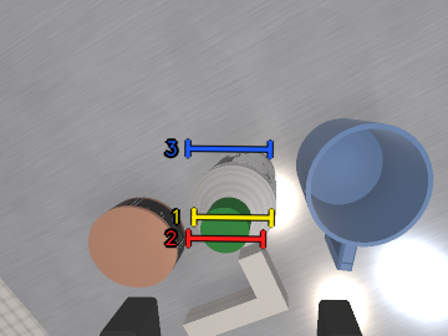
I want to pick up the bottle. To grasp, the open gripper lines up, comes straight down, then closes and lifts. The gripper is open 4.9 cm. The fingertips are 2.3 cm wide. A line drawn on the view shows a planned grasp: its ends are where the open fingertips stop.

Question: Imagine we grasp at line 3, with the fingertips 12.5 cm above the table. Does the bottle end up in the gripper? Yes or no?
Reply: No
